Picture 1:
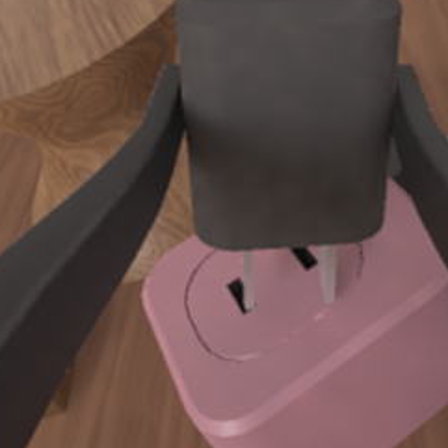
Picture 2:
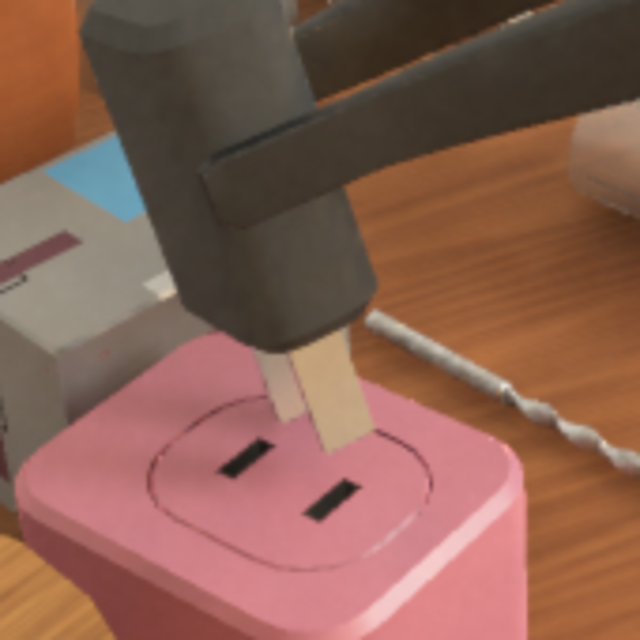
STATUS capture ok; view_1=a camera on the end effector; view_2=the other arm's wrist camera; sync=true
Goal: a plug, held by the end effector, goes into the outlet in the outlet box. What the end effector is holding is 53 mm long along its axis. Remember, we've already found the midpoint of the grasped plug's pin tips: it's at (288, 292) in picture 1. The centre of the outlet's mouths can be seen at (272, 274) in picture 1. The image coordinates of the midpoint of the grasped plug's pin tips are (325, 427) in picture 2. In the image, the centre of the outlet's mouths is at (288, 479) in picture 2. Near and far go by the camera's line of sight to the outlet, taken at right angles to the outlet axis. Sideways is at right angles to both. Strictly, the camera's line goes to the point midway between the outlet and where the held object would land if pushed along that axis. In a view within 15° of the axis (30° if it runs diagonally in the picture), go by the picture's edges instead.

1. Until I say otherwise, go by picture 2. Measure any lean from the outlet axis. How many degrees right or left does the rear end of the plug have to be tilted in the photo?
14° right.

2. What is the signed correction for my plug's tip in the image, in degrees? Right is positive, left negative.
-14°

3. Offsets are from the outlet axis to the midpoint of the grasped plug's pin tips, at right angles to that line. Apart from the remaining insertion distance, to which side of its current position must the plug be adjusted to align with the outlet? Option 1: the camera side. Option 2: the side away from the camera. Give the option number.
1

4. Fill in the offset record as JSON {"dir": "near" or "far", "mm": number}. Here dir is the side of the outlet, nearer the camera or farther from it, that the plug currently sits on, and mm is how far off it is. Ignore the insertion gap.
{"dir": "far", "mm": 5}

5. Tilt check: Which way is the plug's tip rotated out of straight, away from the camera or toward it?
The tip is rotated 14° toward the camera.

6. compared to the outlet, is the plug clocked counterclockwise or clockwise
clockwise

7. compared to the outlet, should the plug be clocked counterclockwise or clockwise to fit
counterclockwise

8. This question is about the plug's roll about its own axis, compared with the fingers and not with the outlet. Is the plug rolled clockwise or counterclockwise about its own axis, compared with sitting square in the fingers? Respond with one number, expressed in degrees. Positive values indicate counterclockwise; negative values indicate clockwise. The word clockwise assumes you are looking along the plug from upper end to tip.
5

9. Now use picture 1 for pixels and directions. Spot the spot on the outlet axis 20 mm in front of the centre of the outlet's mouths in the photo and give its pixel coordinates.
(233, 197)

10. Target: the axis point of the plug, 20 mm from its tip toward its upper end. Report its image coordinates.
(288, 193)

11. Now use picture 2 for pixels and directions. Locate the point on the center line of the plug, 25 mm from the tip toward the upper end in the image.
(254, 231)

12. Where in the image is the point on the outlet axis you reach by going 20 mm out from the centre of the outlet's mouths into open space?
(273, 334)

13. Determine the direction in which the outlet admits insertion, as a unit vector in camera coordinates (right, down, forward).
[0.06, 0.83, 0.56]

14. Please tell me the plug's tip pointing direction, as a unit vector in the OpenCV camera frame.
[0.31, 0.89, 0.35]

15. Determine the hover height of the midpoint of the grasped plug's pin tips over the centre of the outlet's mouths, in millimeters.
3

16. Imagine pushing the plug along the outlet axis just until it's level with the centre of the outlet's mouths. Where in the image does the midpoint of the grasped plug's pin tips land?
(327, 445)

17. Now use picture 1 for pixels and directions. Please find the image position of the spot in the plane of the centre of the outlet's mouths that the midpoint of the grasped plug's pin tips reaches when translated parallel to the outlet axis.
(292, 301)

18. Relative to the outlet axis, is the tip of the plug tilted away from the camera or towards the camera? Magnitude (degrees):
2° towards
